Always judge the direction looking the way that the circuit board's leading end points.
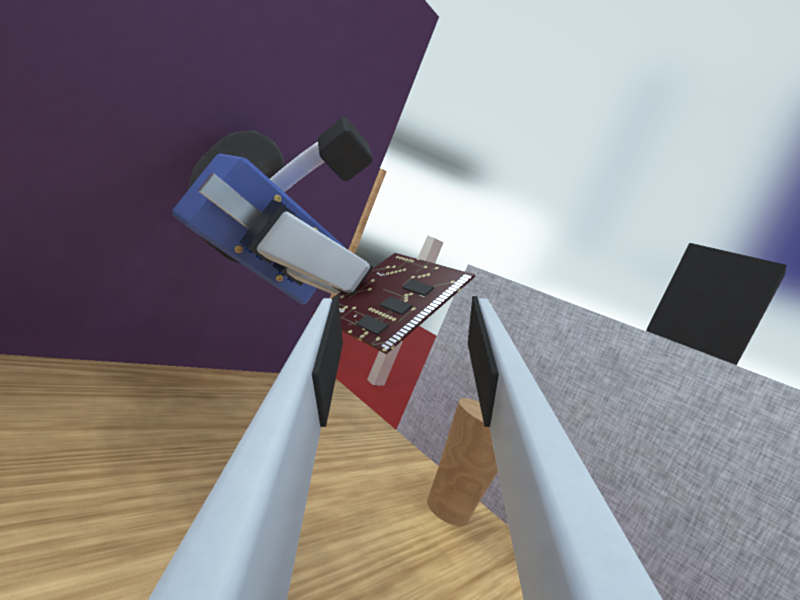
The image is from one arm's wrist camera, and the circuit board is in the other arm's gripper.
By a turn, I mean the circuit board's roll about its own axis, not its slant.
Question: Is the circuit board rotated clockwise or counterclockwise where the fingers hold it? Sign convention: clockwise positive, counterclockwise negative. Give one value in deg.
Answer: -25

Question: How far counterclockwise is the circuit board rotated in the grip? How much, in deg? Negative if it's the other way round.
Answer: +25
